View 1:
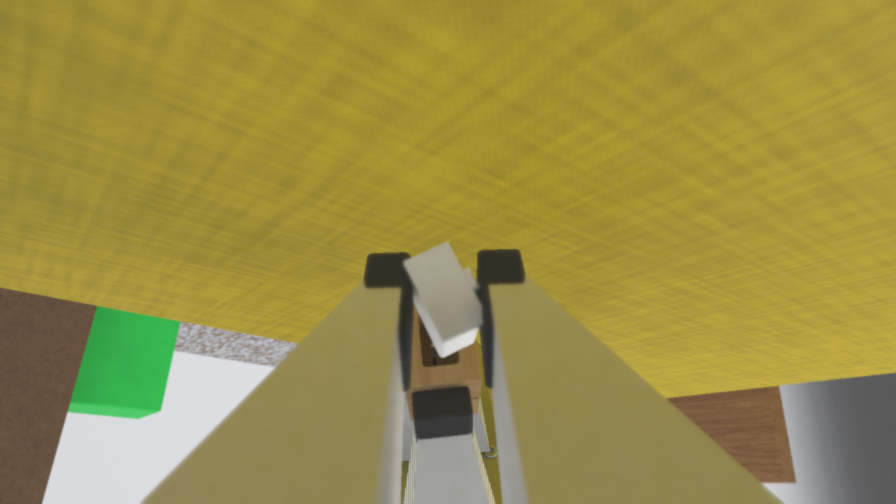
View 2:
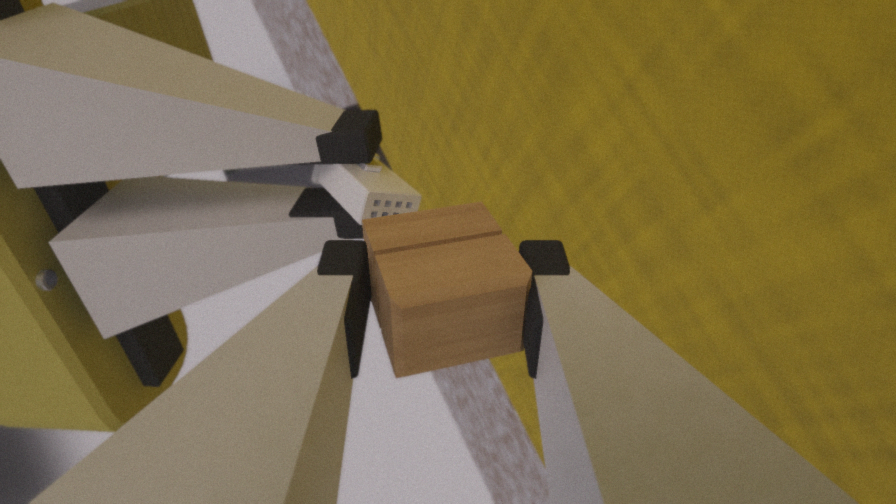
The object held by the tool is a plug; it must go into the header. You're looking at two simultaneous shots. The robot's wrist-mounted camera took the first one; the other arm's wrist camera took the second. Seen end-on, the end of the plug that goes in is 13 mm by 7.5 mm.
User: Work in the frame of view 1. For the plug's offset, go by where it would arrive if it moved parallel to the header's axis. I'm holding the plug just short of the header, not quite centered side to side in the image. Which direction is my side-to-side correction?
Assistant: Leftward.
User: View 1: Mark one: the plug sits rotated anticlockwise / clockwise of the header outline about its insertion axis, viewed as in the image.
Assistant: anticlockwise
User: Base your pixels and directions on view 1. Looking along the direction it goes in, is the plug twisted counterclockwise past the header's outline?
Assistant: Yes.
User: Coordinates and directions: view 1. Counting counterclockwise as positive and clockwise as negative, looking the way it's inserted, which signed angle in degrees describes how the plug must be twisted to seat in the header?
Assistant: -20°
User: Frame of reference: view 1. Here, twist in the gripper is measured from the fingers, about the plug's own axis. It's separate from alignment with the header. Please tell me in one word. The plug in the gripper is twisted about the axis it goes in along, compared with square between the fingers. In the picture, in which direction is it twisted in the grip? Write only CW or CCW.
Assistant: CCW
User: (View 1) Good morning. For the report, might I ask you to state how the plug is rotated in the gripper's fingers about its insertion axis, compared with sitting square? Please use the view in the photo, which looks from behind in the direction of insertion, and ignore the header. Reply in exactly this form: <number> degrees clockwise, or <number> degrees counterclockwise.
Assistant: 24 degrees counterclockwise
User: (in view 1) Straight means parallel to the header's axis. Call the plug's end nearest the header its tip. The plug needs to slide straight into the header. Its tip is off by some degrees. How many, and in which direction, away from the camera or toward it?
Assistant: 15 degrees, away from the camera.
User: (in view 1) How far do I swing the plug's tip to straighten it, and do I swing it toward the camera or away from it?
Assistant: 15°, toward the camera
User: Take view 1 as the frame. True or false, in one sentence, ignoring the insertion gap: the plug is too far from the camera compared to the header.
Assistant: False, it is not too far from the camera.
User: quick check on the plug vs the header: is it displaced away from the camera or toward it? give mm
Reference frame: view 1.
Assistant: toward the camera, 2.9 mm
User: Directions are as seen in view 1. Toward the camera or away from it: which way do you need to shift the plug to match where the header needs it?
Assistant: Away
